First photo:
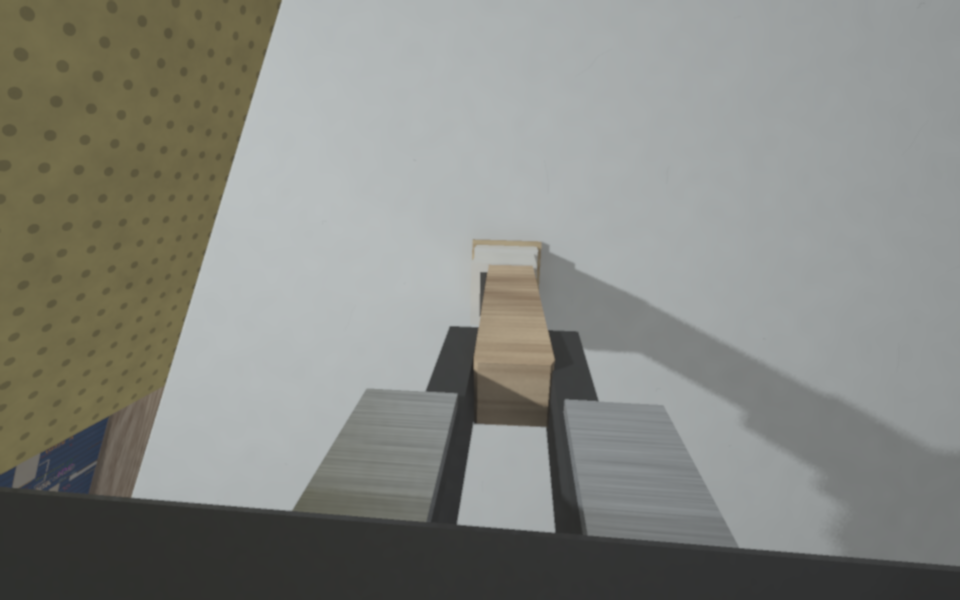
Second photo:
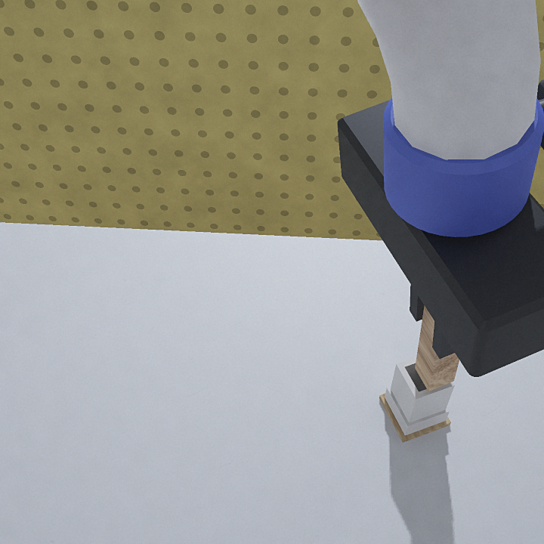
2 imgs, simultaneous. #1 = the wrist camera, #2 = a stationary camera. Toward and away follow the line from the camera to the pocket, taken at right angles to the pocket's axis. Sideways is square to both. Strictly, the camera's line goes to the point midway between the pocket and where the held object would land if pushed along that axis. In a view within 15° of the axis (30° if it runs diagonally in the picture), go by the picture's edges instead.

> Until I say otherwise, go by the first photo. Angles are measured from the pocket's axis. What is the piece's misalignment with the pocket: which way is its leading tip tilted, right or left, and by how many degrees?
Left, 2 degrees
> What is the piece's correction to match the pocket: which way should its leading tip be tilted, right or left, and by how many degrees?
Right, 2 degrees
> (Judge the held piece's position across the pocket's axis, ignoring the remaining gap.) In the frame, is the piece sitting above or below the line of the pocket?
Above
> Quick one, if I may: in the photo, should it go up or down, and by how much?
Down, 5 mm
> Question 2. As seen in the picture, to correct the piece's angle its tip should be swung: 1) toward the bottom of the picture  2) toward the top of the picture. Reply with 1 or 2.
1
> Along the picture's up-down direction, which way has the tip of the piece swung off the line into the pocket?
Upward
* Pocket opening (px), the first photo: [502, 295]
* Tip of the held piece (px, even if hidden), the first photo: [509, 285]
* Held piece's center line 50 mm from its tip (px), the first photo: [511, 332]
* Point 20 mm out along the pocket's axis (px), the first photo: [500, 307]
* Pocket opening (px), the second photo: [425, 374]
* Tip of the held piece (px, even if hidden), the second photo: [434, 375]
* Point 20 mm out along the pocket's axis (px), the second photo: [429, 358]
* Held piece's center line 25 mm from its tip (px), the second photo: [437, 357]
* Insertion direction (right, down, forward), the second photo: [0.02, 0.63, 0.78]
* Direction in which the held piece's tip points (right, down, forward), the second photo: [0.10, 0.58, 0.81]
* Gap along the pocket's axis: 1 mm
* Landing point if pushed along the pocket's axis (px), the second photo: [433, 376]
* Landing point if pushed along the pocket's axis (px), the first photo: [509, 284]
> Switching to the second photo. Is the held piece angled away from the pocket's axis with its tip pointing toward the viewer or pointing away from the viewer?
Away
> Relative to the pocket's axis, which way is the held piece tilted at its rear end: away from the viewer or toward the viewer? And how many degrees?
Toward, 5 deg
